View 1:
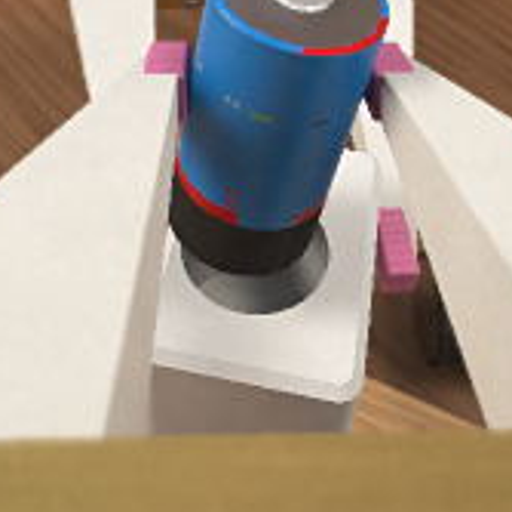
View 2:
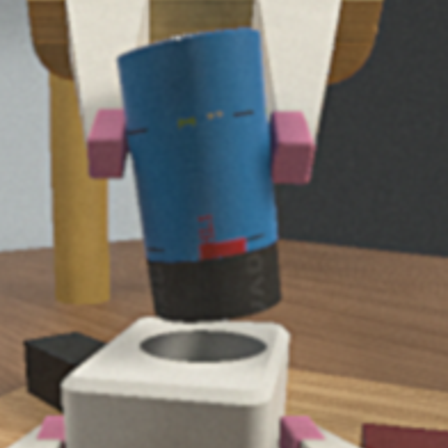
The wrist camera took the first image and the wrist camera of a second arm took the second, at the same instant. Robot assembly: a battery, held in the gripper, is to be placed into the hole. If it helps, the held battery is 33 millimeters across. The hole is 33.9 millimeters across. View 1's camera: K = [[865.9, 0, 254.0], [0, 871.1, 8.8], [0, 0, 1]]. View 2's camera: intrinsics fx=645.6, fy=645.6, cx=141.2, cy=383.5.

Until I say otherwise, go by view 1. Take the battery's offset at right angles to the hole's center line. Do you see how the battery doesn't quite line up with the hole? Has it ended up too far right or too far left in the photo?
It's ended up too far left.

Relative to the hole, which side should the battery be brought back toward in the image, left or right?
Right
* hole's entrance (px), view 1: (255, 247)
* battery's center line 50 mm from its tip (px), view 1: (288, 39)
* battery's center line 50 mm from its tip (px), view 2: (193, 97)
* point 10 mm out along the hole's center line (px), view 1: (257, 219)
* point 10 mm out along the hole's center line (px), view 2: (203, 307)
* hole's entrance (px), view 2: (202, 344)
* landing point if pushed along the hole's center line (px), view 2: (216, 346)
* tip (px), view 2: (217, 305)

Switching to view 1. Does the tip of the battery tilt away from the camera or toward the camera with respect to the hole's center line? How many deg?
toward, 3 degrees
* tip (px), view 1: (241, 213)
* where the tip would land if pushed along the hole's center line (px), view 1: (239, 242)

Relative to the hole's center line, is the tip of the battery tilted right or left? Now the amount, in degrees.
left, 7 degrees

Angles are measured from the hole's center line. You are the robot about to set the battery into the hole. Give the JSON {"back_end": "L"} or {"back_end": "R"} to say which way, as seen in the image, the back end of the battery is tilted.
{"back_end": "R"}

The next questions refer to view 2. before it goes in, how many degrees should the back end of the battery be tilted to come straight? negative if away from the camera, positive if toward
-2°

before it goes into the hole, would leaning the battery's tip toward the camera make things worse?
no

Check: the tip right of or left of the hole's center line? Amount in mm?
right, 4 mm

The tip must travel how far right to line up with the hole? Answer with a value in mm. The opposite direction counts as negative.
-4
